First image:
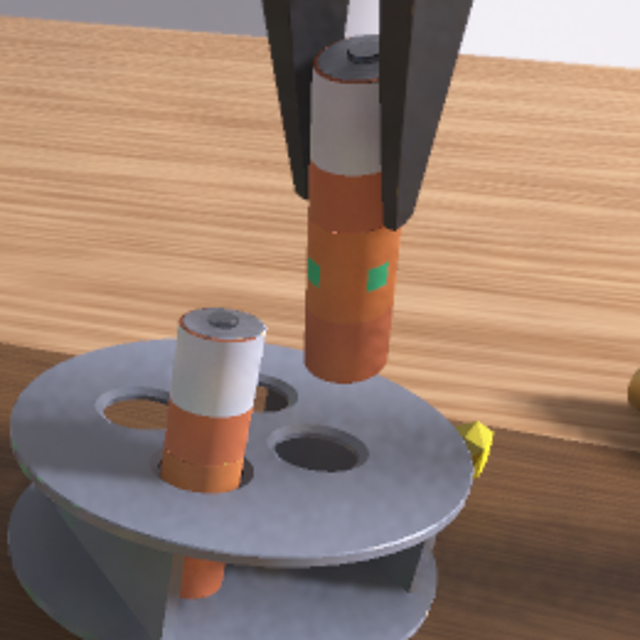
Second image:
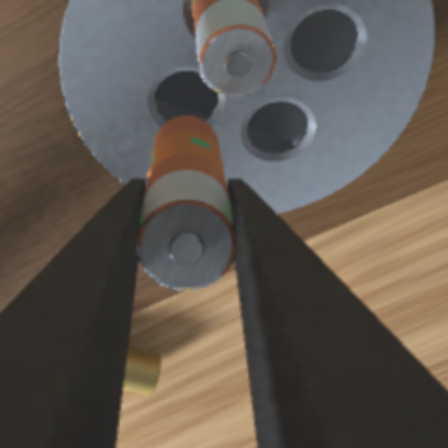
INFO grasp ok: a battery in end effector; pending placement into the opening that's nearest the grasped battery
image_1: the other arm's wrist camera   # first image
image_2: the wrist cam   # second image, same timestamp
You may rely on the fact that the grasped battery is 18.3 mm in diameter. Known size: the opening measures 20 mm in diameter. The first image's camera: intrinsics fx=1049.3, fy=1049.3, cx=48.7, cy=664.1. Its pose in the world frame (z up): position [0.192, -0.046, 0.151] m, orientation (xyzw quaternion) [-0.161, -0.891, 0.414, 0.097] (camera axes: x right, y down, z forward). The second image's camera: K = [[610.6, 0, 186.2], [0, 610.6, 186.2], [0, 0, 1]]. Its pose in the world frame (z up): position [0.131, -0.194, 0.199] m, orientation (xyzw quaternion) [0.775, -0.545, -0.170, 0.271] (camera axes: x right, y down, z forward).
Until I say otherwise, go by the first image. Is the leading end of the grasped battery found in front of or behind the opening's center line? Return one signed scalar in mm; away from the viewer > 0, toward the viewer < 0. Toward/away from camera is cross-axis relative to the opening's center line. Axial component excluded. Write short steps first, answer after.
The first image: tip at [345, 359], opening at [317, 447]
The second image: tip at [186, 147], opening at [186, 102]
Let g be the gap along the axis, d the offset away from the first image's camera, and s the offset to the right in the first image
s ≈ 1.7 mm
In the first image it looks 20.1 mm out along the axis: 0.9 g + 0.45 d = 20.1
In the second image it looks 12.5 mm out along the axis: 0.49 g + 0.77 d + 0.41 s = 12.5
Solving: g = 21.5 mm, d = 1.6 mm
Answer: 1.6
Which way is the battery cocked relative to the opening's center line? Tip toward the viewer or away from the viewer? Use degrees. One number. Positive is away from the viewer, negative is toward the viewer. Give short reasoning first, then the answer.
If it were straight, the battery would be seen about 68° from end-on
It's seen about 52° from end-on
Its back end leans 68 - 52 = 16° toward the viewer, so its tip points away from the viewer
Answer: 16
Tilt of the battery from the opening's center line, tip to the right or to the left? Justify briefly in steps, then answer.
Tip at [345, 359]
50 mm back along its center line: [360, 140]
If it were straight, that would be at [401, 115]
The difference has a component of 34.3 px to the left
At about 5.33 px/mm, that's 34.3 / 5.33 = 6.4 mm
Its back end leans asin(6.4 / 50) = 7° that way, so its tip points to the right
Answer: Right
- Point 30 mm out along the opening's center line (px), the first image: [345, 324]
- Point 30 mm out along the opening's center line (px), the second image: [190, 157]
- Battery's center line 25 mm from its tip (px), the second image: [186, 175]
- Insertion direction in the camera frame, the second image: [-0.03, -0.61, 0.80]
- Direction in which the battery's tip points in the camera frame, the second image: [0.00, -0.34, 0.94]
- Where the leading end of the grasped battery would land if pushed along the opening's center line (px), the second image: [184, 108]
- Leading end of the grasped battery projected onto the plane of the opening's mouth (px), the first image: [325, 445]
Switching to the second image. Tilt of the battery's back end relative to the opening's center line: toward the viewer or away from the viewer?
Toward
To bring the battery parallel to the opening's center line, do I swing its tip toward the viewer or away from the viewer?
Toward
